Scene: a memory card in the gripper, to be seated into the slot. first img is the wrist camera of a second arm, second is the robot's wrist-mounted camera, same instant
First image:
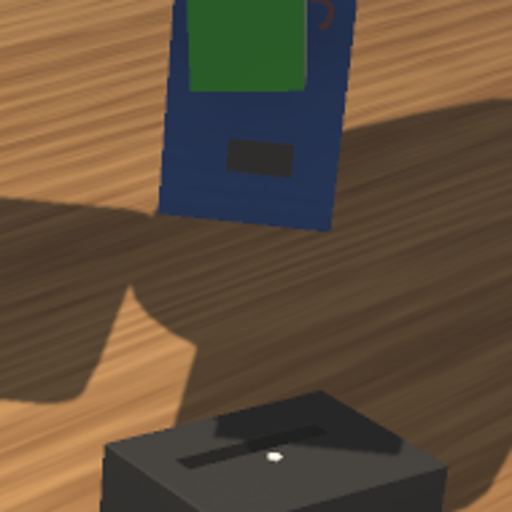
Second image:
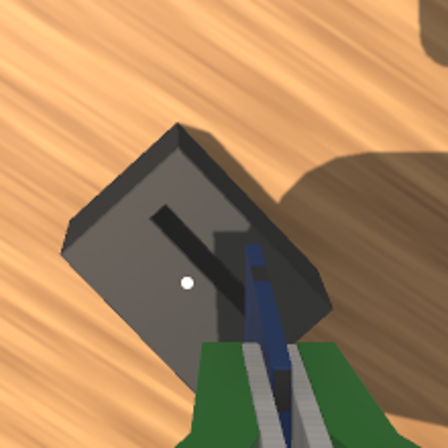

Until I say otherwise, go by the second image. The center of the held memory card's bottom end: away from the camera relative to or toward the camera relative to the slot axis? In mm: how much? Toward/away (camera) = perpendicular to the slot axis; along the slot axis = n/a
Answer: Toward, 3.9 mm

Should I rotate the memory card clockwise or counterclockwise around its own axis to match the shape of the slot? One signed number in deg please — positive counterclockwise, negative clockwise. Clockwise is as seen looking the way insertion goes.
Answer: 43.0
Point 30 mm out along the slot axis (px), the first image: (274, 246)
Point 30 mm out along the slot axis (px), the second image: (217, 352)
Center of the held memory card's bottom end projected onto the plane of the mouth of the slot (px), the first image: (224, 427)
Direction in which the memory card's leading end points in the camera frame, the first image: [-0.06, 0.85, 0.52]
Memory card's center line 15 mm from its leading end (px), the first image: (254, 114)
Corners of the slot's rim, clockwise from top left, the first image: (174, 458), (314, 422), (329, 431), (189, 468)
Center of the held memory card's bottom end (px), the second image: (252, 326)
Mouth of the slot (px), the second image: (207, 263)
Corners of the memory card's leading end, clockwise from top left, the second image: (245, 244), (260, 244), (259, 407), (244, 407)

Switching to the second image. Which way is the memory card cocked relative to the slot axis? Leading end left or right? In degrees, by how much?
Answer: 0.0 degrees
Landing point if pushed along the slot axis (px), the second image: (234, 238)
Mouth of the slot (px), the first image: (253, 444)
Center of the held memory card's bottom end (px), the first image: (244, 220)
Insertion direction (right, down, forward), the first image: [-0.06, 0.85, 0.52]
